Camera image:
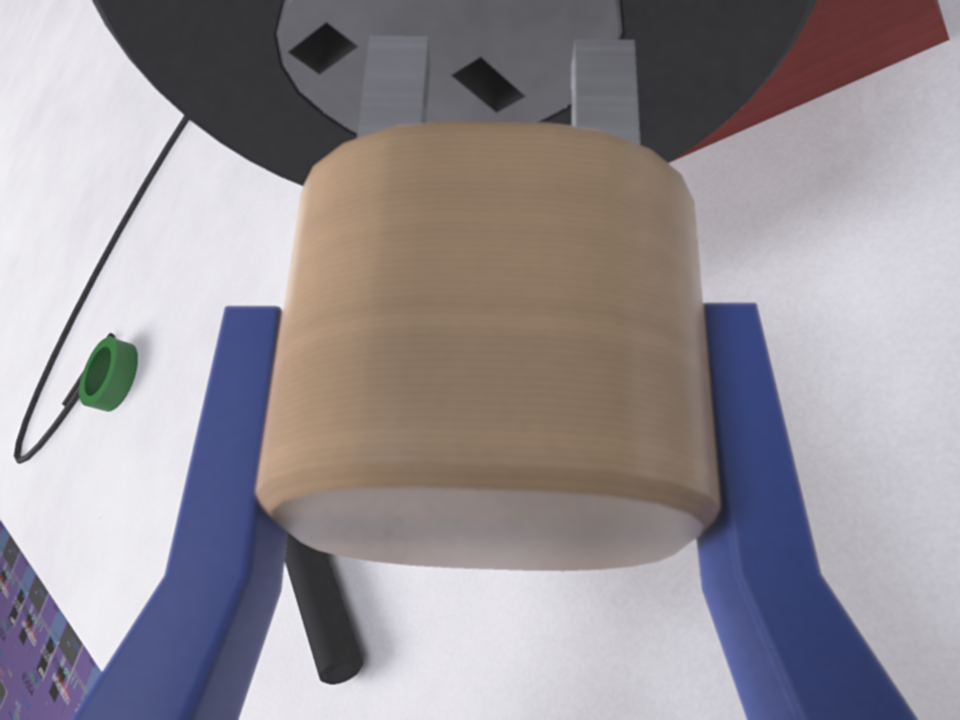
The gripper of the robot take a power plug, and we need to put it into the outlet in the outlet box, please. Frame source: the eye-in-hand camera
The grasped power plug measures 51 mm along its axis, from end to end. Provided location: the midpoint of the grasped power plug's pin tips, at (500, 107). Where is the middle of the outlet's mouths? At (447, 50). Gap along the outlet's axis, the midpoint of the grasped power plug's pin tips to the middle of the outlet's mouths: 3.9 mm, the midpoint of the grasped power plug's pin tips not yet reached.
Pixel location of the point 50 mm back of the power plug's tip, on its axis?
(486, 523)
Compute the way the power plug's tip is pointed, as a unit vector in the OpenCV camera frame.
[0.04, -0.92, 0.39]
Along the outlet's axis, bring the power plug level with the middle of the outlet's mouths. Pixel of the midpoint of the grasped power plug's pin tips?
(500, 82)
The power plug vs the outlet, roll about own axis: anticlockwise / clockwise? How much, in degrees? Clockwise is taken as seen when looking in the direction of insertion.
Clockwise, 39°
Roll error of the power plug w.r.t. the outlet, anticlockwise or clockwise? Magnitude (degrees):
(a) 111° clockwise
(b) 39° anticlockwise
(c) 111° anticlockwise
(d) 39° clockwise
d
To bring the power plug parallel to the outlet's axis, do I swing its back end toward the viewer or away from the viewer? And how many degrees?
0°
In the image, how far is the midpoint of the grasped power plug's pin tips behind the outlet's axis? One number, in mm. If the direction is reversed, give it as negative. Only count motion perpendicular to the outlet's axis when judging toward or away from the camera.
5.1
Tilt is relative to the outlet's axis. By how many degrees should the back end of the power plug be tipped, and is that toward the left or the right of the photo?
2°, toward the right.
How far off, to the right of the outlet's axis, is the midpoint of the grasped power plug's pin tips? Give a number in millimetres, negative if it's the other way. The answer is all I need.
6.3
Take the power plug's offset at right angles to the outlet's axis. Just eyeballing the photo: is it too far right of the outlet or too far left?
It's too far right.
